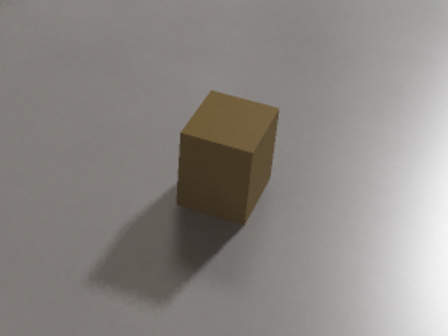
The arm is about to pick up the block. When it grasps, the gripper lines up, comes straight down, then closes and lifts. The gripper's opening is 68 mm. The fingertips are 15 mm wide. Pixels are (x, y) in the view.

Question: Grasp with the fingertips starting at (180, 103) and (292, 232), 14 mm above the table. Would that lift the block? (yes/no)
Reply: yes
